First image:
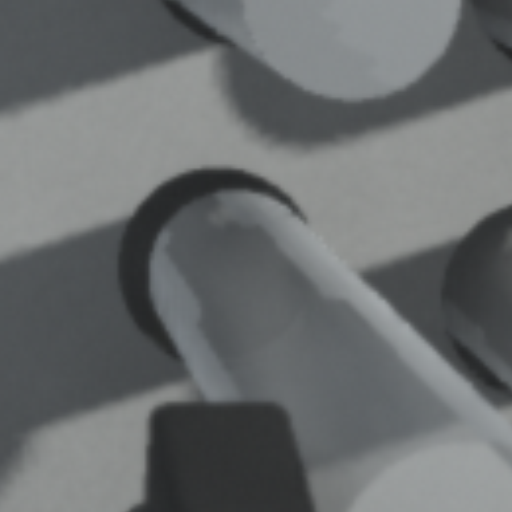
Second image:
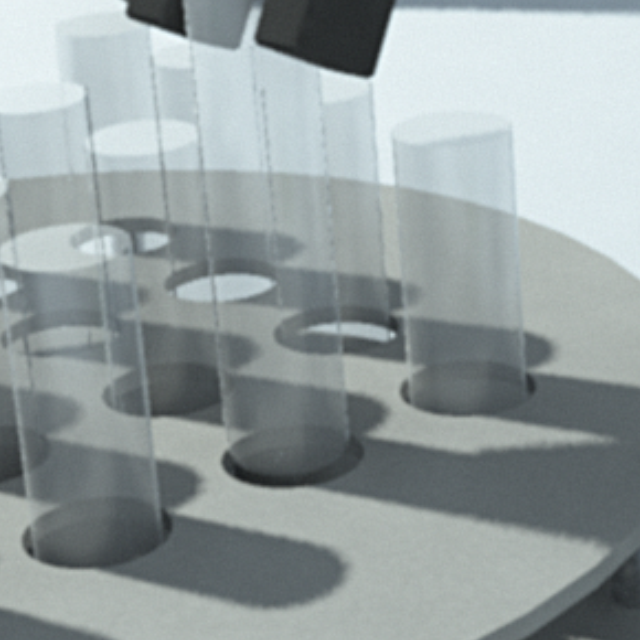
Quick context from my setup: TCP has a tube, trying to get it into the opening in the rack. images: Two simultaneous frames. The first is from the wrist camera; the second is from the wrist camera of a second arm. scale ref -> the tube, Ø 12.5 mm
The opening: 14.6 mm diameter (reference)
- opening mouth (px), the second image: (292, 455)
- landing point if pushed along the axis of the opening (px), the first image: (232, 273)

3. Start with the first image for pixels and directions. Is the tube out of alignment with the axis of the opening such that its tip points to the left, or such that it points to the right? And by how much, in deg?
0°

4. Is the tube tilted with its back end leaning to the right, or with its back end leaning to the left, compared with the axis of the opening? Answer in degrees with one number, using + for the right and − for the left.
0
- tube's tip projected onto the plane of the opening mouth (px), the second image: (288, 451)
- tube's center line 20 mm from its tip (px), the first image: (297, 357)
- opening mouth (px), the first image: (219, 268)
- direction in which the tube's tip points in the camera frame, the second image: [0.09, 0.96, 0.28]
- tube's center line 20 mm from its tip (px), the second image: (272, 267)
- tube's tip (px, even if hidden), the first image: (233, 273)

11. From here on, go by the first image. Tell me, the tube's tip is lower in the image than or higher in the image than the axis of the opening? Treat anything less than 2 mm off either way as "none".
none
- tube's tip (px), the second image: (288, 450)
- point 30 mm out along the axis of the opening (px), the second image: (268, 176)
